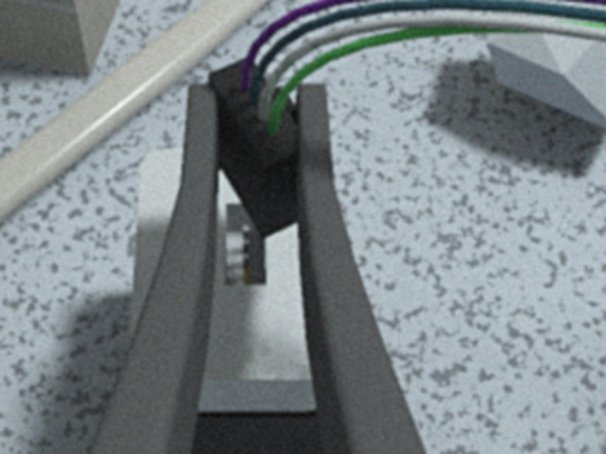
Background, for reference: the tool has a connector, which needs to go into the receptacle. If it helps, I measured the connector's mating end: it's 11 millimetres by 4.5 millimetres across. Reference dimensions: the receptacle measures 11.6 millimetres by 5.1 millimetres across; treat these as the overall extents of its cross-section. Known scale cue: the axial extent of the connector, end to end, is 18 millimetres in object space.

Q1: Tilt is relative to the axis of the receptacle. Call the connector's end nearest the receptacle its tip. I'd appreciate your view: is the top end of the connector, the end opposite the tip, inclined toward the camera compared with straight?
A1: Yes
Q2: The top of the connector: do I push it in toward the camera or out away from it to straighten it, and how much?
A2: Out away from the camera, 4 degrees
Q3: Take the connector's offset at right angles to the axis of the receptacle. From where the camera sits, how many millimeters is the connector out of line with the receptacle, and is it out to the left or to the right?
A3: 1 mm, to the right
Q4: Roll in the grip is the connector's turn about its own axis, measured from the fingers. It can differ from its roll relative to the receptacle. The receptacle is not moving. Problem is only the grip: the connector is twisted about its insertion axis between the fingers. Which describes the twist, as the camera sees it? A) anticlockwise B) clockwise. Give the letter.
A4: A
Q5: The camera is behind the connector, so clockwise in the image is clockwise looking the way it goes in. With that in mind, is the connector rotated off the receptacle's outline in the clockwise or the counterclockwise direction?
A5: It's rotated off in the counterclockwise direction.
